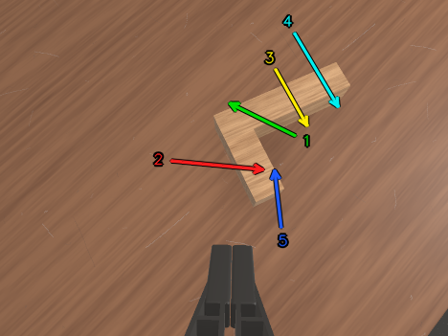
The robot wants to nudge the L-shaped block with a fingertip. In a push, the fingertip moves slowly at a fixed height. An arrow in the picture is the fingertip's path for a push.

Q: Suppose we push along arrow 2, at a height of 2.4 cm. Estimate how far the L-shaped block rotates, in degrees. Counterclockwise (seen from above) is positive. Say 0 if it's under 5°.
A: 21
